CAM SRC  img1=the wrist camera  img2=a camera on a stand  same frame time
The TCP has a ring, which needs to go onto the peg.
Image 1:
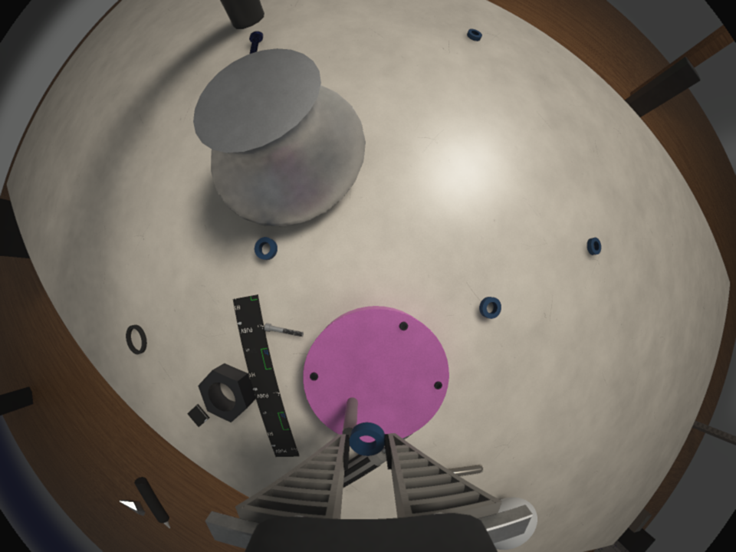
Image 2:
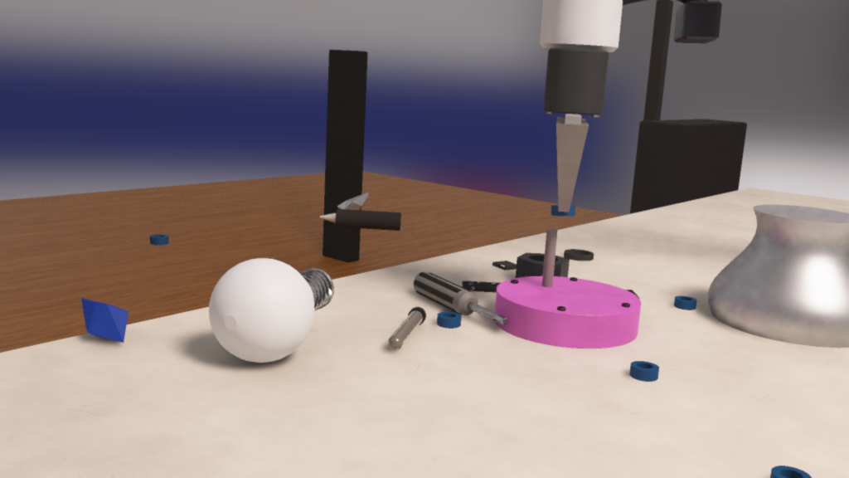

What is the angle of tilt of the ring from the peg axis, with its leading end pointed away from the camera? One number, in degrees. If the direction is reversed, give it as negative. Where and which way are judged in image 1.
-4
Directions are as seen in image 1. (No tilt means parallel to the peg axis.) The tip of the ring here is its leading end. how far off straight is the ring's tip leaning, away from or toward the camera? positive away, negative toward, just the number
-4°
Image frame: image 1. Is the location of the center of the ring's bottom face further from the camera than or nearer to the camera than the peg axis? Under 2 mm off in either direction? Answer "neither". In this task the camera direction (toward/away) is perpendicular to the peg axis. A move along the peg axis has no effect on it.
nearer
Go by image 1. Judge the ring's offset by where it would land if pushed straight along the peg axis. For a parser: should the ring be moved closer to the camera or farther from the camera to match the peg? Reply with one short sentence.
It should be moved farther from the camera.
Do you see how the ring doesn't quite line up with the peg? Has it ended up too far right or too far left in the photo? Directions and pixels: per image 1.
It's ended up too far right.
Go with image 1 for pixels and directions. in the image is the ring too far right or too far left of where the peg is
too far right
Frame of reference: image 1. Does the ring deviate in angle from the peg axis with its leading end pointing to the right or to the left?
right
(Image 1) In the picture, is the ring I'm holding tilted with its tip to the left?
No
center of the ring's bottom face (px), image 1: [367, 435]
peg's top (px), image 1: [349, 433]
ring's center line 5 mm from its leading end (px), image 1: [367, 441]
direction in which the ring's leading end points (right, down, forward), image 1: [0.09, -0.05, 1.00]
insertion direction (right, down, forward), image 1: [-0.01, 0.03, 1.00]
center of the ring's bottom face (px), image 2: [563, 215]
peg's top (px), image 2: [552, 229]
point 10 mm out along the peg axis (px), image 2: [553, 215]
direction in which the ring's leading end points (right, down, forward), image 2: [0.00, 1.00, 0.09]
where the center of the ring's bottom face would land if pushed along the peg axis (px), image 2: [561, 233]
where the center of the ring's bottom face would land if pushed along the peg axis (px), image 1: [367, 423]
